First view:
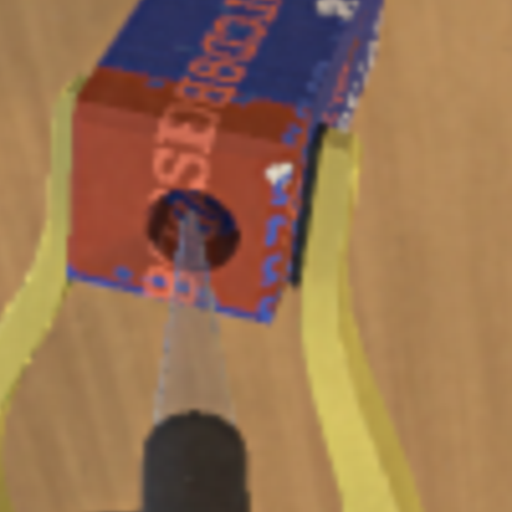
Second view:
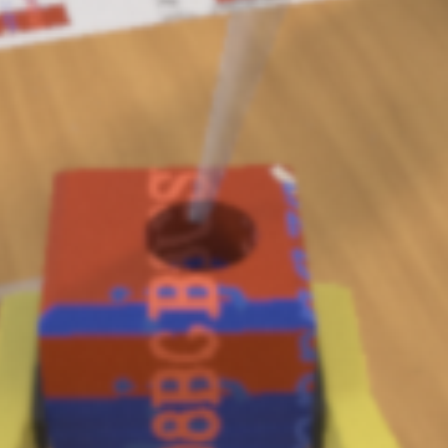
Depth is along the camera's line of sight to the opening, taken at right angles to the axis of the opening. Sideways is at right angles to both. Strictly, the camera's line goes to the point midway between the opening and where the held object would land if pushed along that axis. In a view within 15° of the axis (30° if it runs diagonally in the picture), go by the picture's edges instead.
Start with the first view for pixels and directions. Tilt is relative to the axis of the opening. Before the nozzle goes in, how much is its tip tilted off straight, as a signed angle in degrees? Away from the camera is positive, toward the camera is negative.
+13.0°

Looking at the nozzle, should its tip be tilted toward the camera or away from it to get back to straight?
toward

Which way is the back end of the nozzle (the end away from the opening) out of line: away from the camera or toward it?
Toward it

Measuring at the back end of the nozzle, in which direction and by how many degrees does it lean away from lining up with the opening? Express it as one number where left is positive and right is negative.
-11.9°

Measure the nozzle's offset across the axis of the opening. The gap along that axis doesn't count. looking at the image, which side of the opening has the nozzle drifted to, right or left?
left

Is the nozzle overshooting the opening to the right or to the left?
left

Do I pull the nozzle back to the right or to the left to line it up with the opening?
right

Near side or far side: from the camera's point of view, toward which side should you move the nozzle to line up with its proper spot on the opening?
Far side

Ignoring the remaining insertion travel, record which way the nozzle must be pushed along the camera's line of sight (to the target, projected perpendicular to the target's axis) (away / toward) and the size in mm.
Away, 2.1 mm
